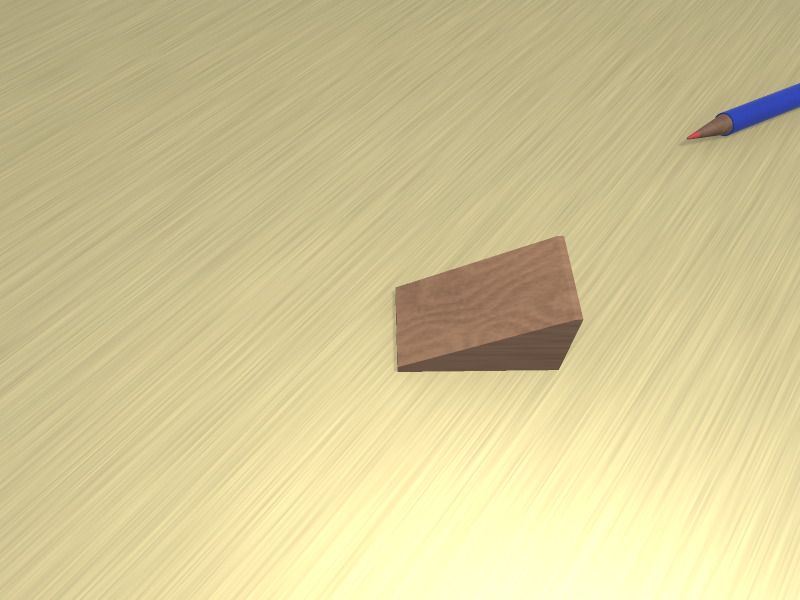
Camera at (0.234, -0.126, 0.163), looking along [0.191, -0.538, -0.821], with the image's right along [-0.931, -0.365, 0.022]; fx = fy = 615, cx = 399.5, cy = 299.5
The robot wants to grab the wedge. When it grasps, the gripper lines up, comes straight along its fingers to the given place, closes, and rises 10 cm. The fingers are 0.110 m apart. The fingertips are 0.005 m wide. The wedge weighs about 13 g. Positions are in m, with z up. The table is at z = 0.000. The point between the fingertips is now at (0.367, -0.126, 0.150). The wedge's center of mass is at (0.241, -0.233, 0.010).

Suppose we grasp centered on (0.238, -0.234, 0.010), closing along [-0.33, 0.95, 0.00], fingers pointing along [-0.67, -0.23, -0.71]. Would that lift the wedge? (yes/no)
yes
